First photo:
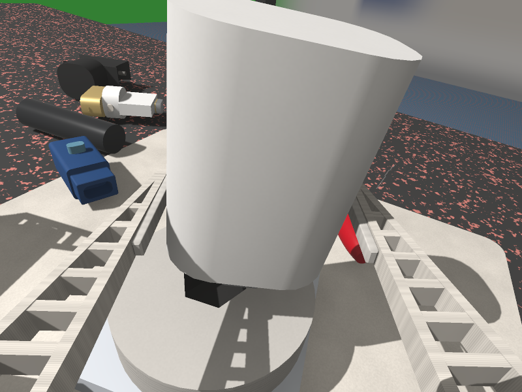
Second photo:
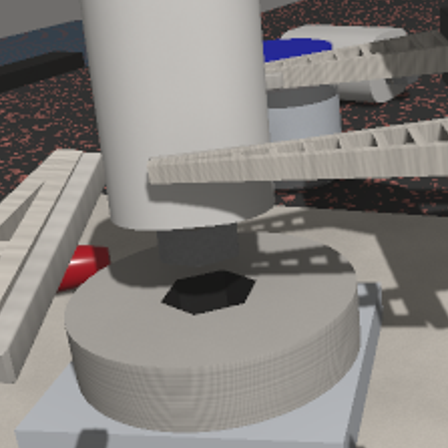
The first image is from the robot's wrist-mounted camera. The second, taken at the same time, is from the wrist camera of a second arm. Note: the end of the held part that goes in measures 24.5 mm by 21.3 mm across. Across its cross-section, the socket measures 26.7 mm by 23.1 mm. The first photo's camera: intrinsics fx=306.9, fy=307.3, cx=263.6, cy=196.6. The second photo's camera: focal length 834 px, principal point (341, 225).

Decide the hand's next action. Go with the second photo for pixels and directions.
Swing the held part's rear end 4 degrees towards the camera, pivoting on its lower end. Roll it 17 degrees clockwise, as seen from its rear end. Shift the held part 0.9 mm right and 10.1 mm towards the camera. Then guide it straight in.
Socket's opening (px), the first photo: (214, 278)
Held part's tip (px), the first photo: (241, 264)
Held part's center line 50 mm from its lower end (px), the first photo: (266, 153)
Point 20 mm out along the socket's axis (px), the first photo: (215, 242)
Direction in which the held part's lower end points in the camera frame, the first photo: [-0.19, 0.78, 0.60]
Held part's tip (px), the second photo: (200, 252)
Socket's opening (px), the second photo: (209, 291)
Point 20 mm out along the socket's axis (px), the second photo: (199, 223)
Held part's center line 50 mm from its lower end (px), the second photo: (180, 71)
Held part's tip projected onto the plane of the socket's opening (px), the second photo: (204, 276)
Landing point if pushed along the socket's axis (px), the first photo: (239, 277)
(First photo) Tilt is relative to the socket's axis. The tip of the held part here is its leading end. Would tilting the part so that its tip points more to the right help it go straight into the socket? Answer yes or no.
yes
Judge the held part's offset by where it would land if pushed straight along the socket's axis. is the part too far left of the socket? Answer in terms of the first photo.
no
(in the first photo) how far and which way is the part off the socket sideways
10.0 mm right
